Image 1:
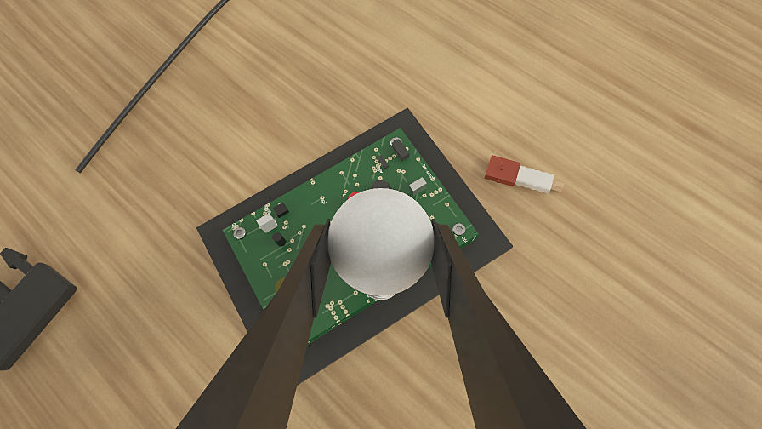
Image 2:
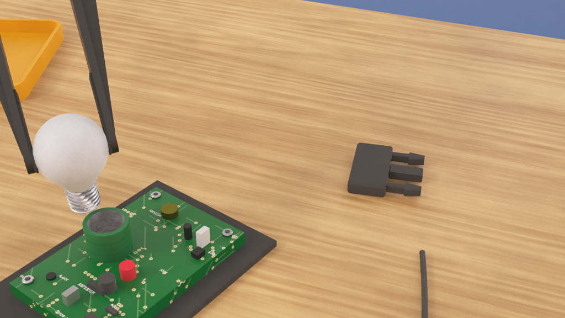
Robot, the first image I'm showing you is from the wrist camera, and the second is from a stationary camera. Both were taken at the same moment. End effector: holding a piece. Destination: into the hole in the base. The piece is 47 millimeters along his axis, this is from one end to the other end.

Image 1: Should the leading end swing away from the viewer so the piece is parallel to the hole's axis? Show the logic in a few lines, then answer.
Leading end at [381, 281]
30 mm back along its center line: [381, 244]
If it were straight, that would be at [374, 258]
The difference has a component of 12.1 px away from the viewer
At about 3.4 px/mm, that's 12.1 / 3.4 = 3.6 mm
Its top leans asin(3.6 / 30) = 7° that way, so its leading end points toward the viewer
Answer: yes
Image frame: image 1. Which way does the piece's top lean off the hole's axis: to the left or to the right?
right
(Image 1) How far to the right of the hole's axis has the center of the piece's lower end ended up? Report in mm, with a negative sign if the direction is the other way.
1.8
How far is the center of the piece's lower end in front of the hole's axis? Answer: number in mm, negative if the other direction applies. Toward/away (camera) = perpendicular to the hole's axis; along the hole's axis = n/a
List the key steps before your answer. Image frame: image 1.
Image 1: leading end at [381, 281], hole at [363, 242]
Image 2: leading end at [85, 203], hole at [105, 221]
Let g be the gap along the axis, d the offset away from image 1's camera, and s the offset to the right in image 1
s ≈ 1.8 mm
In image 1 it looks -14.6 mm out along the axis: 0.31 g + 0.95 d - 0.02 s = -14.6
In image 2 it looks 9.5 mm out along the axis: 0.79 g - 0.57 d - 0.23 s = 9.5
Solving: g = 1.2 mm, d = -15.7 mm
Answer: 15.7
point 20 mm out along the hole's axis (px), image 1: [357, 223]
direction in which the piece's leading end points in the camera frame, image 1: [0.00, 0.48, 0.88]
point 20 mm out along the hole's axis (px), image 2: [99, 183]
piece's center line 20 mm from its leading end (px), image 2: [76, 170]
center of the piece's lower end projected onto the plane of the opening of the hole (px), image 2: [85, 205]
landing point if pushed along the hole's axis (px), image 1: [381, 282]
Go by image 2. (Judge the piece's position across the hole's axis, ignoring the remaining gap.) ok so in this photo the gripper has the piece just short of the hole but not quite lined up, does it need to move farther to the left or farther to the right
farther to the right
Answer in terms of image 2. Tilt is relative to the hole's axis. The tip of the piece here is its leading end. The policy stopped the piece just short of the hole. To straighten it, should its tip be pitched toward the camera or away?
Its tip should be pitched toward the camera.
